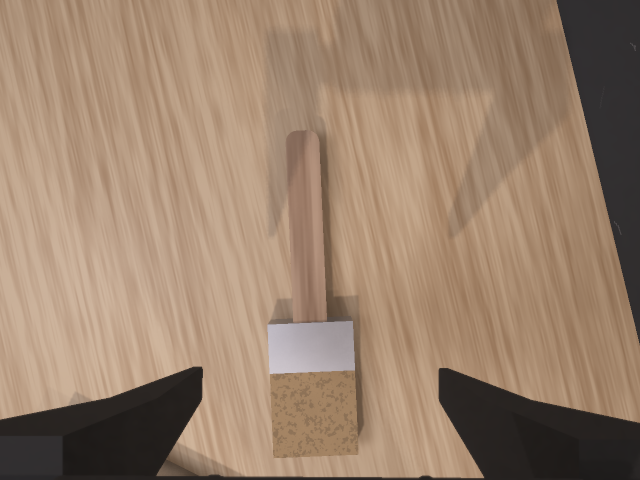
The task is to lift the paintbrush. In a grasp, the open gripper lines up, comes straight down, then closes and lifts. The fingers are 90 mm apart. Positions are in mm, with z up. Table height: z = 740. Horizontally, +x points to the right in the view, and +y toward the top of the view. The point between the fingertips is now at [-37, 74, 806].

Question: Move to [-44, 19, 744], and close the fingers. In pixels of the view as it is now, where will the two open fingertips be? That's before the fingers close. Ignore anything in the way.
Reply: [226, 437] and [389, 438]

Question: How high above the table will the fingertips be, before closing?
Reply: 4 mm

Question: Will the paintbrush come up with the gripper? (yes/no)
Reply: yes

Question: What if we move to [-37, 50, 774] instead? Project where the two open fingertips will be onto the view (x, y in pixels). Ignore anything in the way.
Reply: [225, 406] and [416, 407]
